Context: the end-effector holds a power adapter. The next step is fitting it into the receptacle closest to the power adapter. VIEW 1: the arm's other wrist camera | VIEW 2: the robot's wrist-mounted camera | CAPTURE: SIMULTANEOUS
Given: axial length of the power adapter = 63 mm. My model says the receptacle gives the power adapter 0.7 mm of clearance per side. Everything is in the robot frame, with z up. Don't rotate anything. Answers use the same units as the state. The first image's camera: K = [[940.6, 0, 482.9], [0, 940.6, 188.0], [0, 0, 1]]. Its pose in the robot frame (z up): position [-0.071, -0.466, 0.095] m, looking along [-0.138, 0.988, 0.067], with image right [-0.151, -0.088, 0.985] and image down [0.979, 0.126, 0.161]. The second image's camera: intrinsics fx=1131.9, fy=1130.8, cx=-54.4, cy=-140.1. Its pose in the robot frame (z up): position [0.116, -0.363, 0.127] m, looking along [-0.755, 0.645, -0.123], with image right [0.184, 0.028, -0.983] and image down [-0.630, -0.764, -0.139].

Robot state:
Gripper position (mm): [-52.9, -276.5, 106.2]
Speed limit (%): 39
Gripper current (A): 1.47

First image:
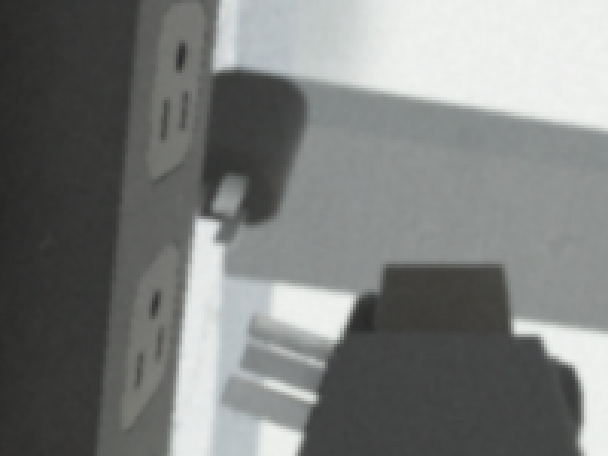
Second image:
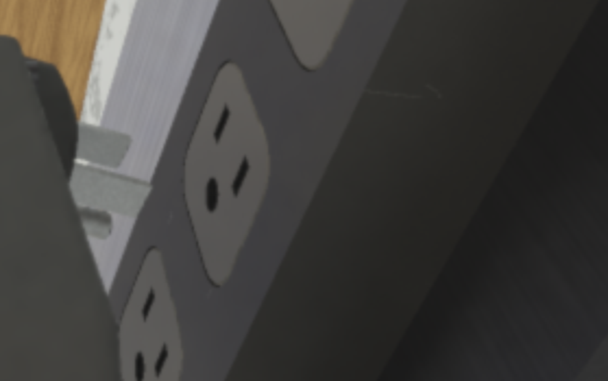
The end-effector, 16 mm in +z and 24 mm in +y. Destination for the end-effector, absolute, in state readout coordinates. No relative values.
[-52.9, -252.5, 122.2]
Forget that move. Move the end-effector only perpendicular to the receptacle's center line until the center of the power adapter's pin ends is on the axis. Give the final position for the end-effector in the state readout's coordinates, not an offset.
[-53.1, -269.1, 106.2]
